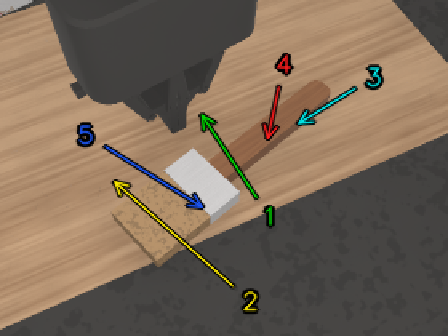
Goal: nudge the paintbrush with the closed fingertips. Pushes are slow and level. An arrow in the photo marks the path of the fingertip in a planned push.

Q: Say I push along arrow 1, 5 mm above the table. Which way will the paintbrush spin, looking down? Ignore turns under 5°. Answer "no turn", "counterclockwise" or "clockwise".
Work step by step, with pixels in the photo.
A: The push goes from [256, 197] to [202, 115].
In the photo, it goes mostly up.
The center of mass is at [216, 174].
The push's line passes right of the center of mass.
Pushing up, right of the center of mass, turns it counterclockwise.
Answer: counterclockwise
